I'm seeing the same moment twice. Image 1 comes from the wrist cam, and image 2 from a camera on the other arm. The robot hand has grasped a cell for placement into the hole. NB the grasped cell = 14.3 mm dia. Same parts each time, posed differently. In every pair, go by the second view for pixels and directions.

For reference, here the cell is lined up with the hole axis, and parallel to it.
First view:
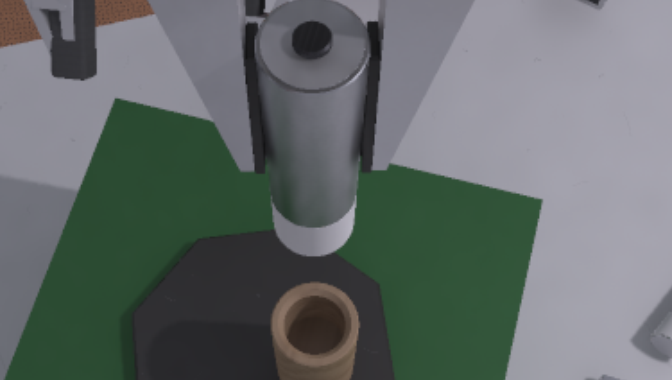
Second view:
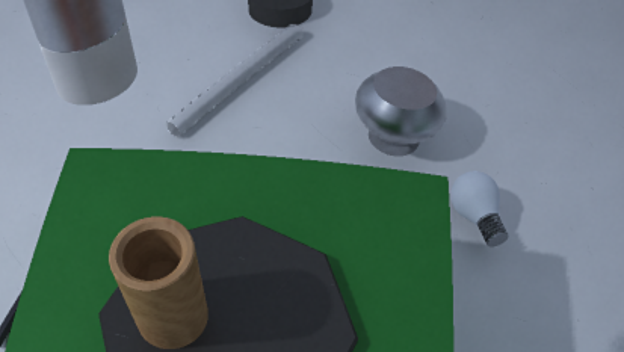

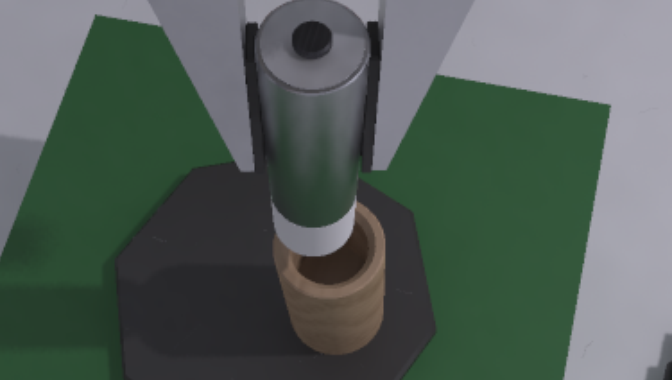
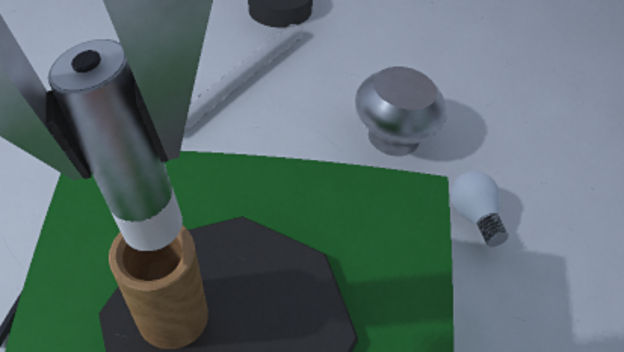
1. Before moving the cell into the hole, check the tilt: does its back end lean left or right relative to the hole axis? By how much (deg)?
left, 3.4°
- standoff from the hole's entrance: 11 mm
